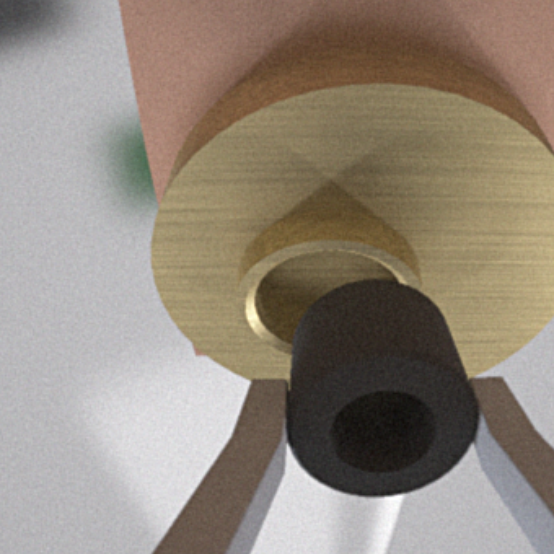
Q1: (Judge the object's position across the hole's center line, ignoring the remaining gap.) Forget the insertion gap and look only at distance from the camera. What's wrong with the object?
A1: Too close to the camera.
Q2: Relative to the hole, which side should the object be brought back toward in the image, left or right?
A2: Left
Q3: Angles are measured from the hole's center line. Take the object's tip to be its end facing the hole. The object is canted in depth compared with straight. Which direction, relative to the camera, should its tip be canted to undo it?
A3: Toward the camera
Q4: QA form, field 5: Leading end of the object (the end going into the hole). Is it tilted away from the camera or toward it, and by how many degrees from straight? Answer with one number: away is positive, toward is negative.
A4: 21°
